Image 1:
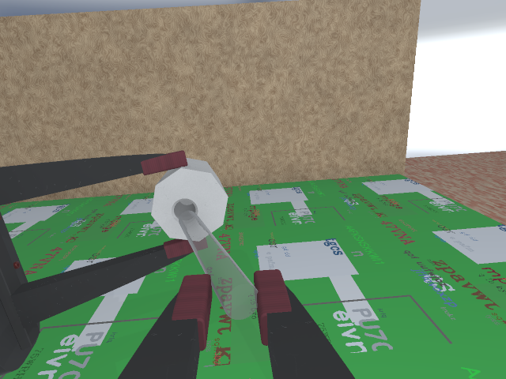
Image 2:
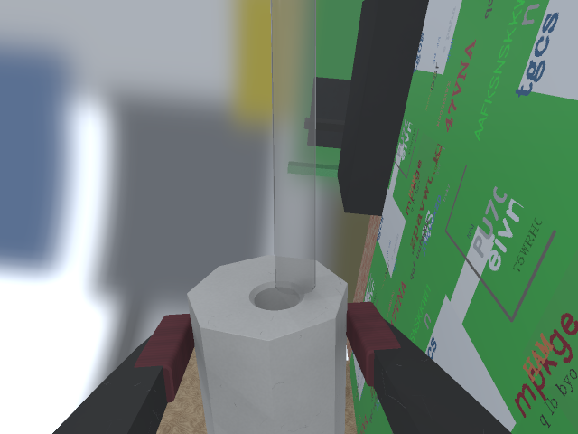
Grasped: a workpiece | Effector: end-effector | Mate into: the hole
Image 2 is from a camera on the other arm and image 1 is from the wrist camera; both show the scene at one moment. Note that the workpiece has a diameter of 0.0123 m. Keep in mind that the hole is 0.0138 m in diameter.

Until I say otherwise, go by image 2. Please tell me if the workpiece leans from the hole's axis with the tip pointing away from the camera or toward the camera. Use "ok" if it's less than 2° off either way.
toward
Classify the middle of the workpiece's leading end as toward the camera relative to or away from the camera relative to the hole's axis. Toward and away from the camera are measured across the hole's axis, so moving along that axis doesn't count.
away
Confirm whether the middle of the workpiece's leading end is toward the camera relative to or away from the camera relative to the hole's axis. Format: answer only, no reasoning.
away
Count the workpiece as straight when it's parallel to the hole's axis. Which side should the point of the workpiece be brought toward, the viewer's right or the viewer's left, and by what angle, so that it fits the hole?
The viewer's right, 2°
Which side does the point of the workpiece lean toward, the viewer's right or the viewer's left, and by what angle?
The viewer's left, 2°
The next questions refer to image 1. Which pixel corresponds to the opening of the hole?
(184, 211)
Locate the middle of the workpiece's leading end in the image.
(188, 219)
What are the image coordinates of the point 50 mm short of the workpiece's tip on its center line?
(205, 245)
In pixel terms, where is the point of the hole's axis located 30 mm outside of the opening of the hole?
(182, 224)
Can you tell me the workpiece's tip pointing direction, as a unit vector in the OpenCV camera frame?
[-0.37, -0.16, 0.92]
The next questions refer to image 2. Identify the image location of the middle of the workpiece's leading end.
(295, 288)
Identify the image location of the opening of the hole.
(276, 294)
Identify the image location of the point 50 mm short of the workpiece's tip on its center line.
(294, 117)
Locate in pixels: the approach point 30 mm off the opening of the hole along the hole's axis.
(271, 197)
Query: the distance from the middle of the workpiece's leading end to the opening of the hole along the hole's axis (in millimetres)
1.2 mm
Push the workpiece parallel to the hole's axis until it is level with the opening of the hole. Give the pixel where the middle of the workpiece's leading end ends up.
(295, 291)
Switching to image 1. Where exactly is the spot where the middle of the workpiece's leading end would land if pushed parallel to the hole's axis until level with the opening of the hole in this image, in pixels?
(188, 219)
